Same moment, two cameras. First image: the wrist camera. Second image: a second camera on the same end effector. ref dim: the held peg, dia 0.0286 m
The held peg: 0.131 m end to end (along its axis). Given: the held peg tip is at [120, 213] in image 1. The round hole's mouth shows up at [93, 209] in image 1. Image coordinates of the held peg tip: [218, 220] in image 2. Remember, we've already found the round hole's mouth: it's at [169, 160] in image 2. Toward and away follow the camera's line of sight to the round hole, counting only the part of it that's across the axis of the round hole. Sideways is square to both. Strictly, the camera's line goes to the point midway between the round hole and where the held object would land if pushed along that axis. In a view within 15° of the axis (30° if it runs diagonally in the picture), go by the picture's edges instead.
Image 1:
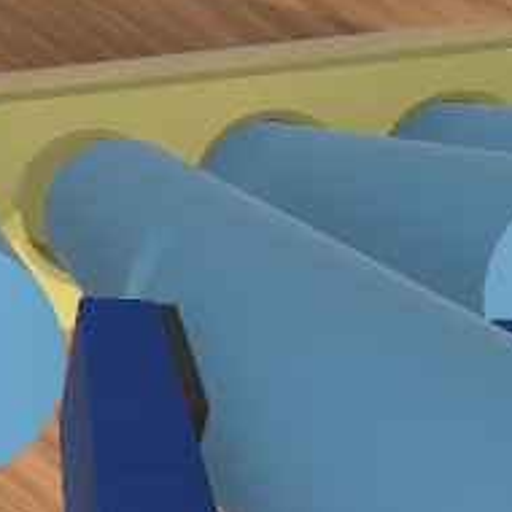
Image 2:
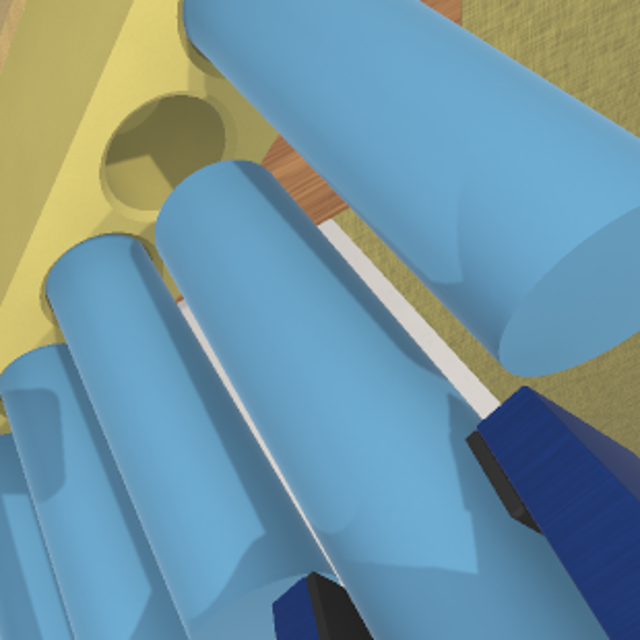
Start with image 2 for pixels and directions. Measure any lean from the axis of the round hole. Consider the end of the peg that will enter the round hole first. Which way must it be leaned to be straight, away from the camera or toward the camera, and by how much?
Toward the camera, 4°
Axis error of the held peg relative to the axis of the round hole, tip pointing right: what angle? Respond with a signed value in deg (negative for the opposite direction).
1
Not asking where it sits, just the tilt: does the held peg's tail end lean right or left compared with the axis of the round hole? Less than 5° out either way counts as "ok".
ok
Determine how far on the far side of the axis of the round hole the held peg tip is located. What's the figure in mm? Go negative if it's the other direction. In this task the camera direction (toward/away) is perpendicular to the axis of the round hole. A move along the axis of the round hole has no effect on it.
2.3
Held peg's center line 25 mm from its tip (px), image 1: [157, 247]
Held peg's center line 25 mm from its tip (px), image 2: [268, 293]
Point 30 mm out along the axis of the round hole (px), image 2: [224, 237]
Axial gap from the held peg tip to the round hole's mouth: 22.8 mm
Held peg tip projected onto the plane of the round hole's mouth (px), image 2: [177, 164]
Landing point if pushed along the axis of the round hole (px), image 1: [93, 197]
